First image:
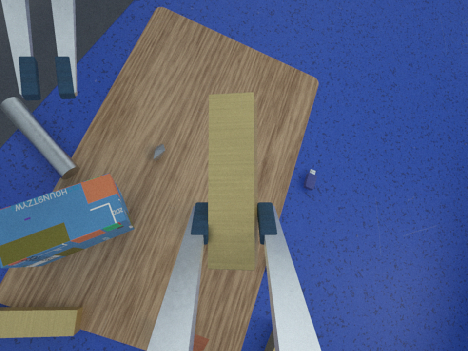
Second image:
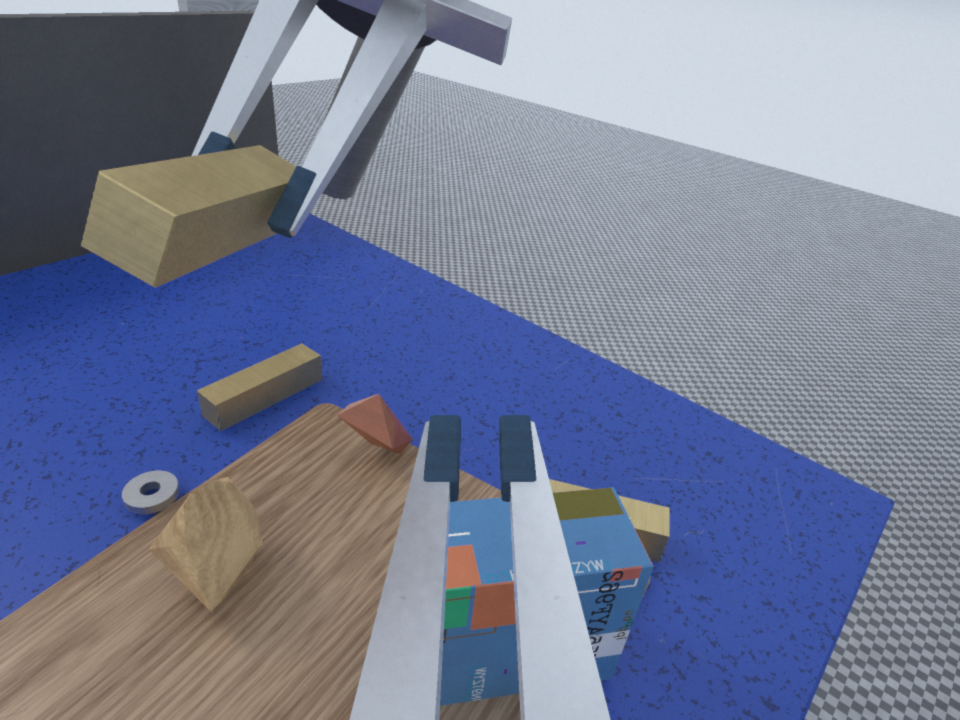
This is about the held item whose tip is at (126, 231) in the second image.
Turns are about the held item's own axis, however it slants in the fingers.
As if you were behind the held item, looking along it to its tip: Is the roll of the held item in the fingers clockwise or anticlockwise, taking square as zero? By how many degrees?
8.6° anticlockwise
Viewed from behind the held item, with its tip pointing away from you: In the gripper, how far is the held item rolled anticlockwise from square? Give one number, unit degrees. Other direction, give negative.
8.6
